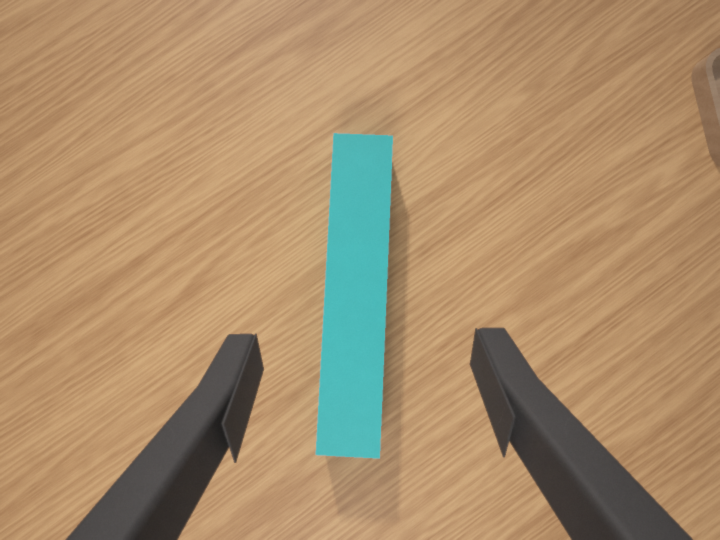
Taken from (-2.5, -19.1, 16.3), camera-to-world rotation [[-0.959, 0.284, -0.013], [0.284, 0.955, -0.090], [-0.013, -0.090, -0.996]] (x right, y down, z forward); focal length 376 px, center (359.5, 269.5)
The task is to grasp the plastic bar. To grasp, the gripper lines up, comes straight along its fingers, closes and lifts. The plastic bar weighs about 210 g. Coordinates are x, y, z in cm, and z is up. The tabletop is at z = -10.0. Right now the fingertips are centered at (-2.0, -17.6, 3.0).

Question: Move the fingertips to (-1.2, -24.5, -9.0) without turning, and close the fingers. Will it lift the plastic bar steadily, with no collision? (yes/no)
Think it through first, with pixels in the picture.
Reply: Open fingertips: (271, 234) and (379, 231)
Their height above the table: 1.0 cm
Way in: a finger hits the plastic bar at (387, 263).
Answer: no

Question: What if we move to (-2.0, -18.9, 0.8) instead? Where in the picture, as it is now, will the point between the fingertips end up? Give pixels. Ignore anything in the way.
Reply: (356, 312)

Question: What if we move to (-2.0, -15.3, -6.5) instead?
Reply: (376, 367)
